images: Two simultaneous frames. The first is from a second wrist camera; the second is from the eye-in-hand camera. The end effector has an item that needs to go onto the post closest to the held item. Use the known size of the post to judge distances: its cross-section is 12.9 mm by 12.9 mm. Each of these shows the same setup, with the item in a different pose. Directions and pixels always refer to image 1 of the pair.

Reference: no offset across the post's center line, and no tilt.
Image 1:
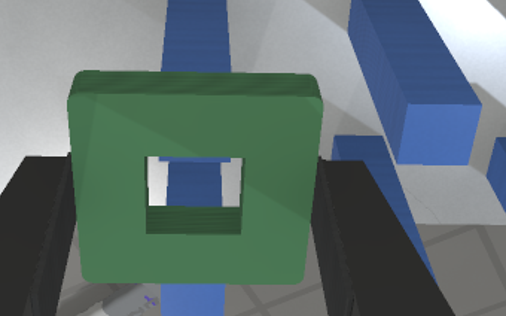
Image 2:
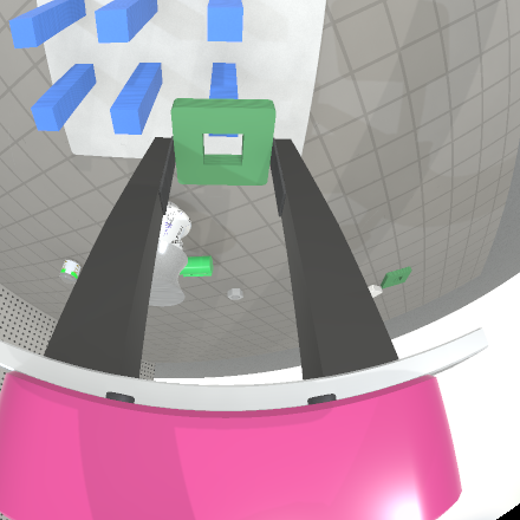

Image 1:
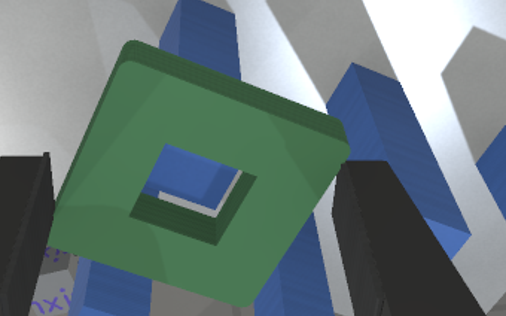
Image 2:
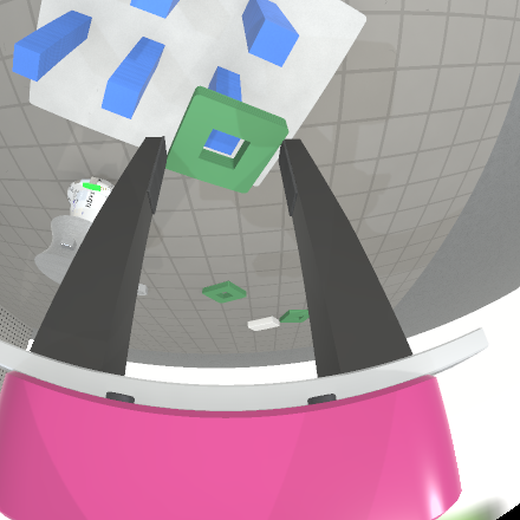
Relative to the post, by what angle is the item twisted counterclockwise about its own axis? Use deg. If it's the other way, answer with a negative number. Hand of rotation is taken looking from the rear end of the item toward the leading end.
0

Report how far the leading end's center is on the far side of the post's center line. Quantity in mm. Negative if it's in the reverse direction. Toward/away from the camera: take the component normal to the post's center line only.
0.0
